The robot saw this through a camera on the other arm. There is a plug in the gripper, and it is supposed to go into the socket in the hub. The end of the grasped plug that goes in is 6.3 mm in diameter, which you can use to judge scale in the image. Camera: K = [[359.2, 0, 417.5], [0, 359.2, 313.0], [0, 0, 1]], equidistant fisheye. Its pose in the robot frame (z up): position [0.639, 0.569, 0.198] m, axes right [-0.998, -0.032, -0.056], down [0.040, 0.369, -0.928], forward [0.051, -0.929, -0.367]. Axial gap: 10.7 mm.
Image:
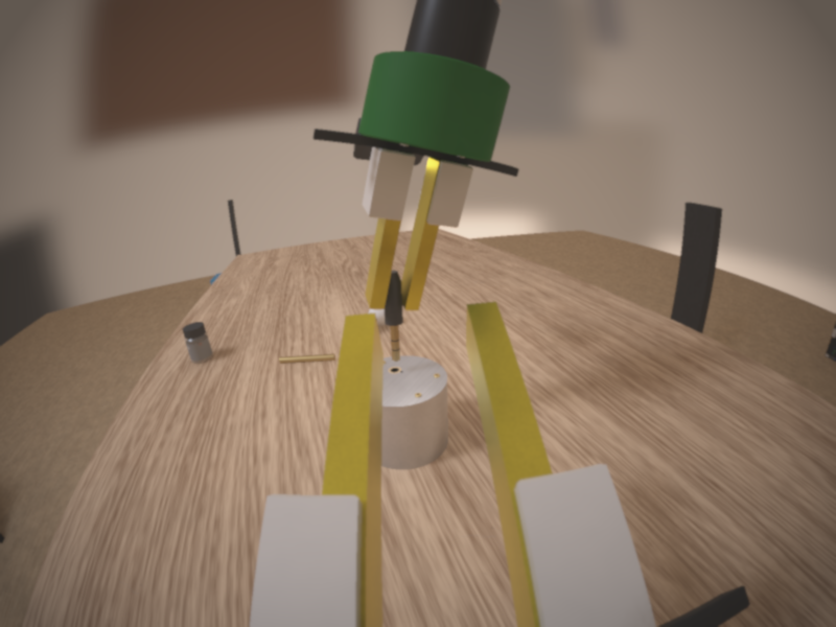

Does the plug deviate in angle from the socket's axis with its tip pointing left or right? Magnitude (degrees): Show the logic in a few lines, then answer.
Tip at (396, 360)
50 mm back along its center line: (392, 295)
If it were straight, that would be at (390, 295)
The difference has a component of 2.2 px right
At about 1.46 px/mm, that's 2.2 / 1.46 = 1.5 mm
Its top leans asin(1.5 / 50) = 2° that way, so its tip points left
So: 2° left

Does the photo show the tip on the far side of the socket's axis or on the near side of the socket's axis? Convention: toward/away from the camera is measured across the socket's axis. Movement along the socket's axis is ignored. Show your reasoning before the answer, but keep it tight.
Tip at (396, 360), socket at (394, 370)
Gap along the axis ≈ 10.7 mm
Pushed straight in, it lands at (397, 372)
Its miss has a component of 2.7 px to the near side
Scale that way ≈ 0.67 px/mm
Offset = 2.7 / 0.67 = 4.0 mm
So: Near side

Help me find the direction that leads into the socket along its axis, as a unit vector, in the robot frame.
[0.00, 0.00, -1.00]

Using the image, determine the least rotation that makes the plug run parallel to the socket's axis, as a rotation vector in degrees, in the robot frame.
[-1, 2, 0]

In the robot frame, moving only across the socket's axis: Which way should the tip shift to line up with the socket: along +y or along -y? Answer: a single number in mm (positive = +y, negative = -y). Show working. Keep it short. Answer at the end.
Move right ≈ -1.8 mm, along [-0.99, -0.14, 0.00]
Move to the far side ≈ 4.0 mm, along [0.14, -0.99, 0.00]
y: -1.8 × -0.14 + 4.0 × -0.99 = -3.7 mm
So: -3.7

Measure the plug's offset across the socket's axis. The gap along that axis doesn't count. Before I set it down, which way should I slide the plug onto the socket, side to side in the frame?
Left

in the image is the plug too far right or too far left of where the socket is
too far right

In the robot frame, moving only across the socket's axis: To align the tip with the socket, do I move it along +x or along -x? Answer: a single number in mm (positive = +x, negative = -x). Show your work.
Move right ≈ -1.8 mm, along [-0.99, -0.14, 0.00]
Move to the far side ≈ 4.0 mm, along [0.14, -0.99, 0.00]
x: -1.8 × -0.99 + 4.0 × 0.14 = 2.3 mm
So: 2.3

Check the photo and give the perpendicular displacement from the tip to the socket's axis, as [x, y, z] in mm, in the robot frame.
[2.3, -3.8, 0.0]

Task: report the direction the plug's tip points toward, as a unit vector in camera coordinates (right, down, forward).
[0.03, 0.94, 0.35]
